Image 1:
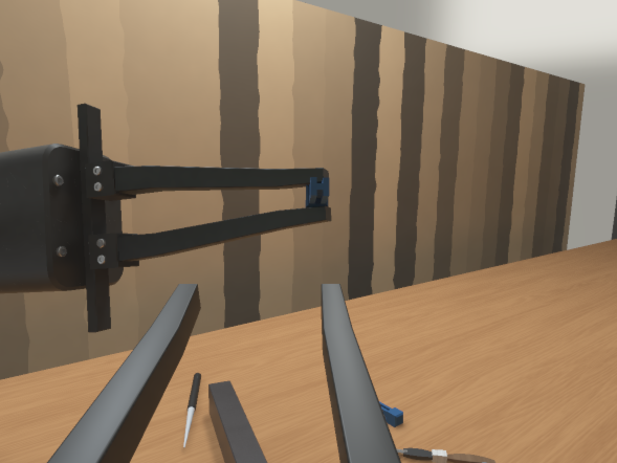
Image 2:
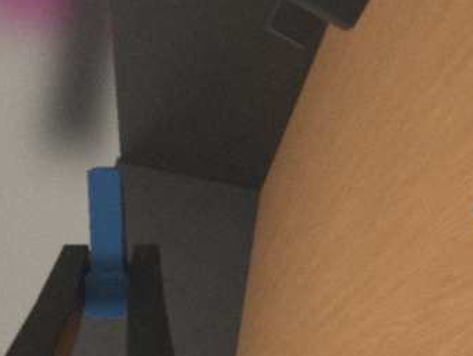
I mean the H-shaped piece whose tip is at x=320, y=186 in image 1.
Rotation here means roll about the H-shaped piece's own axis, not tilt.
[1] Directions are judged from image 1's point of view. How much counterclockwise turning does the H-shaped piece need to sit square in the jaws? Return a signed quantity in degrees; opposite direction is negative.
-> 3.9
